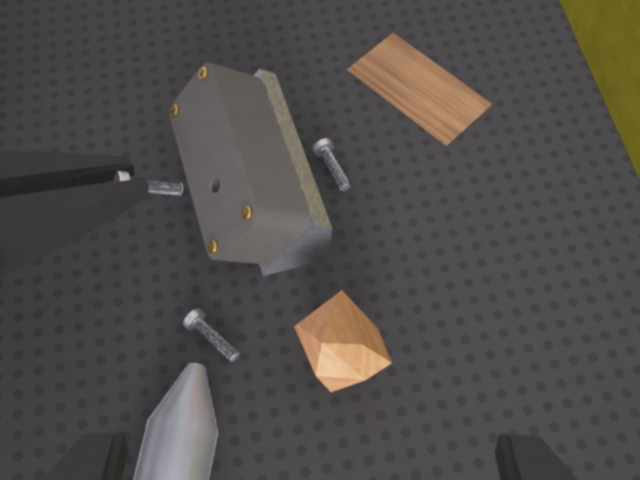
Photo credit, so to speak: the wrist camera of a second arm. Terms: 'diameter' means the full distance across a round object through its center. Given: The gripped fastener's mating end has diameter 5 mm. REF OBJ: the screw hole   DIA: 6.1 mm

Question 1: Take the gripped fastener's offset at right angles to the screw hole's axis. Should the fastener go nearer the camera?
Yes
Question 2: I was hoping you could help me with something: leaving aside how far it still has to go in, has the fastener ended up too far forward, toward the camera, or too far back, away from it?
back
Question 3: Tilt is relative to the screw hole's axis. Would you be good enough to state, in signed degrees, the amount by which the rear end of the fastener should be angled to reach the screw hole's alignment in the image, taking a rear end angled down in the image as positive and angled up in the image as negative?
-3°
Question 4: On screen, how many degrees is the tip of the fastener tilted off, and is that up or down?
3°, up
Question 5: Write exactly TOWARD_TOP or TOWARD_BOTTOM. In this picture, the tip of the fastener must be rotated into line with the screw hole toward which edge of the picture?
TOWARD_BOTTOM
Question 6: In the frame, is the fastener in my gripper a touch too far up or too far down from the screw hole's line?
down
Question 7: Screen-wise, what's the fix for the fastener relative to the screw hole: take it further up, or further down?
Take it further up on the screen.
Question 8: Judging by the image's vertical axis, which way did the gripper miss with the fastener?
Down
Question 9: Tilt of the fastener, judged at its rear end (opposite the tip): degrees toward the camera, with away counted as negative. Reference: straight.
-10°
